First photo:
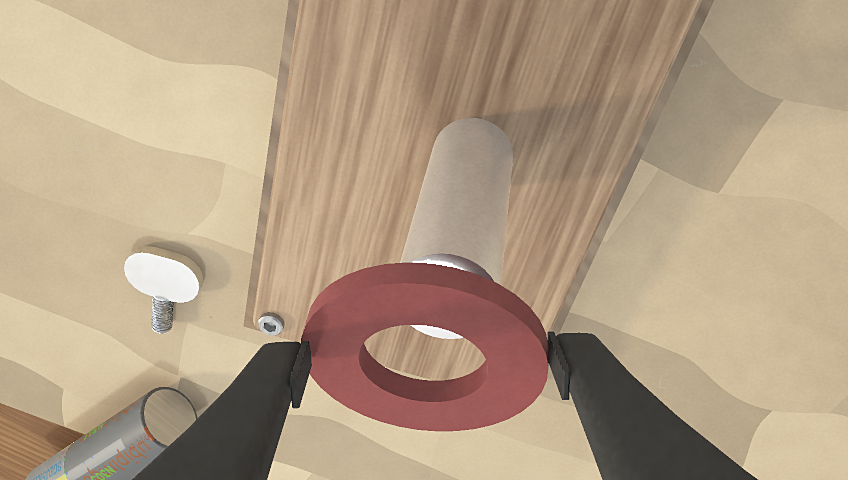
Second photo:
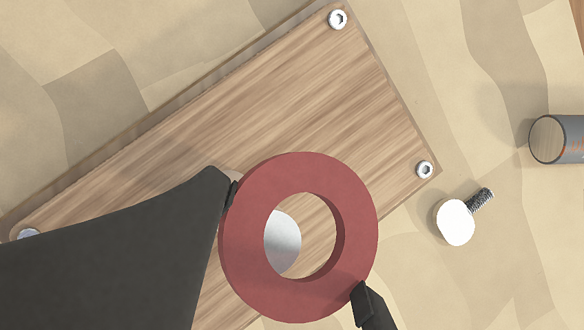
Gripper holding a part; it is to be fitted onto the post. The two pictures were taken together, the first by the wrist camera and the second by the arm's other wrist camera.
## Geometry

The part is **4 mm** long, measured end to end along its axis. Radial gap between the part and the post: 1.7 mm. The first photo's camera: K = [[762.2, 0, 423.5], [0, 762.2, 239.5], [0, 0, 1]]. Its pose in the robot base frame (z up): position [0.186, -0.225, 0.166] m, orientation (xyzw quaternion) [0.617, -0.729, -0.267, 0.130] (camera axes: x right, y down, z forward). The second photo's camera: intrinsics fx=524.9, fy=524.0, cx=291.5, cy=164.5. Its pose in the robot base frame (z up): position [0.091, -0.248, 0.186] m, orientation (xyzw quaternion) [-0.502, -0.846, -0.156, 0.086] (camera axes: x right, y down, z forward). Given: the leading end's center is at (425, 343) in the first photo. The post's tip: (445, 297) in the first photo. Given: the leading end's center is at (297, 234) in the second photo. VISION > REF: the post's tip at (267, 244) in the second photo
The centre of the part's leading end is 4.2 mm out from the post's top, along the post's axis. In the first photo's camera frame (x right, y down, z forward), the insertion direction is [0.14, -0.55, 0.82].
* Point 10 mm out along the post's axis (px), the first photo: (438, 337)
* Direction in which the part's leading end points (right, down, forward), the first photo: [0.11, -0.71, 0.70]
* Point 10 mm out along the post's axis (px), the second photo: (278, 258)
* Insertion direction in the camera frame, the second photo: [-0.30, -0.18, 0.94]
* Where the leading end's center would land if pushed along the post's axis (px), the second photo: (292, 229)
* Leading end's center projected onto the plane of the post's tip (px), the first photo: (429, 327)
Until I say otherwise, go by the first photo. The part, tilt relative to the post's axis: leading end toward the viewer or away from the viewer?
Toward
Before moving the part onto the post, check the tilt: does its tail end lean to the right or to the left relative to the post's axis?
Right
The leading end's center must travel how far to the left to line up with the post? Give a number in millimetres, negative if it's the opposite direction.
-2
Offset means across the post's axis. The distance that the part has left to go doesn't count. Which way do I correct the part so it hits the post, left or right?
right
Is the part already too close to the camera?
No
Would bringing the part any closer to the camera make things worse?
No
